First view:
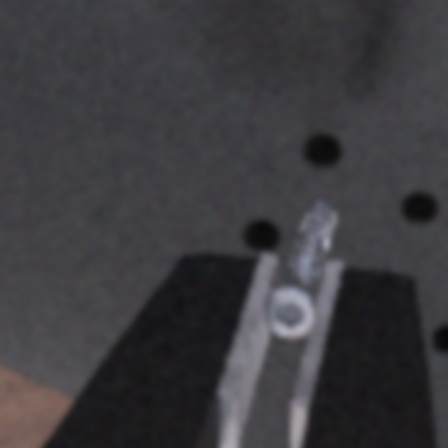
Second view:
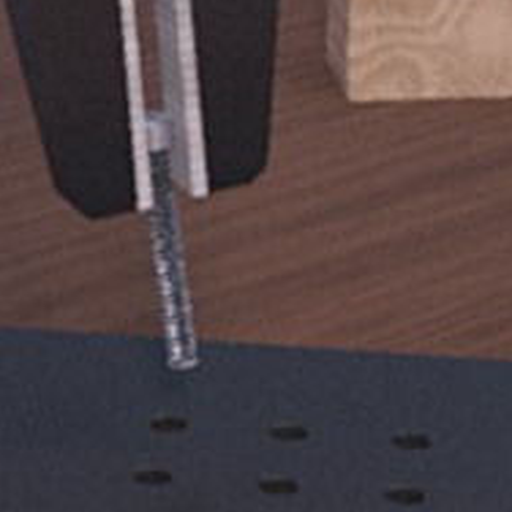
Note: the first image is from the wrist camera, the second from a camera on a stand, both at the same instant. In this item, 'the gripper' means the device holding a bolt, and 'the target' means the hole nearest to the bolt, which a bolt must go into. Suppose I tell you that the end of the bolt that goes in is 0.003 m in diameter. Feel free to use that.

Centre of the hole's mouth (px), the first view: [322, 151]
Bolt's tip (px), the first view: [320, 216]
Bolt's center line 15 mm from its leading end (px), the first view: [304, 269]
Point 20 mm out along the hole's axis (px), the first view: [316, 243]
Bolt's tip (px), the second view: [183, 364]
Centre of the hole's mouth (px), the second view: [168, 422]
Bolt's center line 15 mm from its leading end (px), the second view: [164, 222]
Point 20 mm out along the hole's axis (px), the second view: [168, 242]
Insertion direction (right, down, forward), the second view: [0.02, 0.97, 0.24]
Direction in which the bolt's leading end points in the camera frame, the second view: [0.15, 0.98, 0.12]
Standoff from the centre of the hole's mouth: 0.008 m
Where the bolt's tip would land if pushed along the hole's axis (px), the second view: [183, 436]
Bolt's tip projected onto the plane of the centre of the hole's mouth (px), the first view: [322, 180]

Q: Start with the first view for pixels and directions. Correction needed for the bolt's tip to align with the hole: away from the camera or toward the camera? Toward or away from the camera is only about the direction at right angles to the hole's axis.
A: Toward

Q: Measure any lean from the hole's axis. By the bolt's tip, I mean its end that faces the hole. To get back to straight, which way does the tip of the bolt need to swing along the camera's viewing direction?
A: Toward the camera

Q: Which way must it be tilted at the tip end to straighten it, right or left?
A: left

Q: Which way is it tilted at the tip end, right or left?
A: right

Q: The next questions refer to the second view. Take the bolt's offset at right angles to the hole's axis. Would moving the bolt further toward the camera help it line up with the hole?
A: No

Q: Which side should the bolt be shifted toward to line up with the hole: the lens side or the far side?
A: the far side
